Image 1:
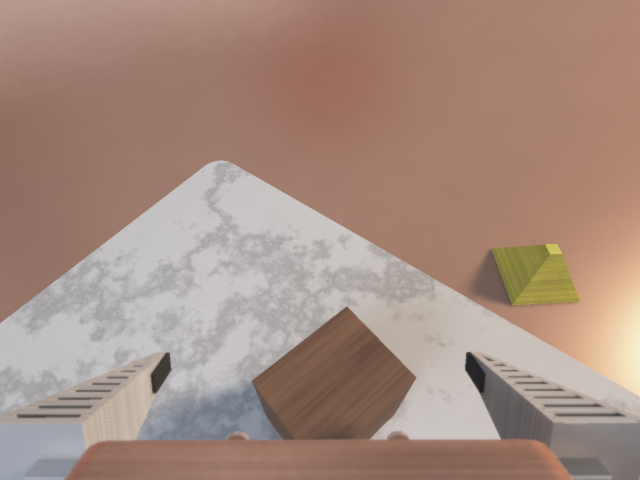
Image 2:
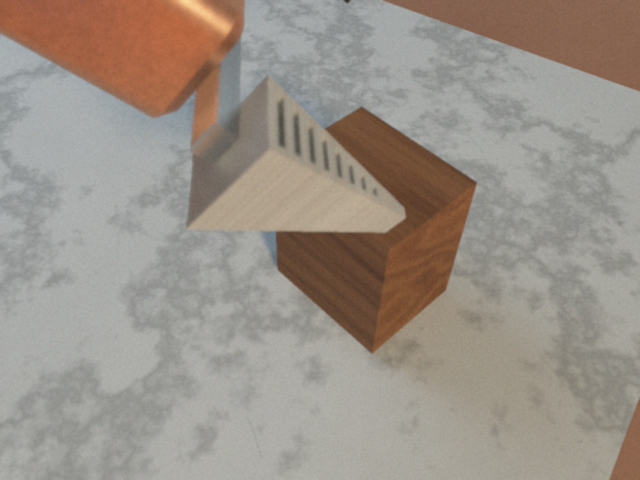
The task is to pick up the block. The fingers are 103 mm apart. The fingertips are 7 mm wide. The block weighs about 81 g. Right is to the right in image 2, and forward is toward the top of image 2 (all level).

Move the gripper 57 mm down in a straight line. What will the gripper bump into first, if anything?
Nothing
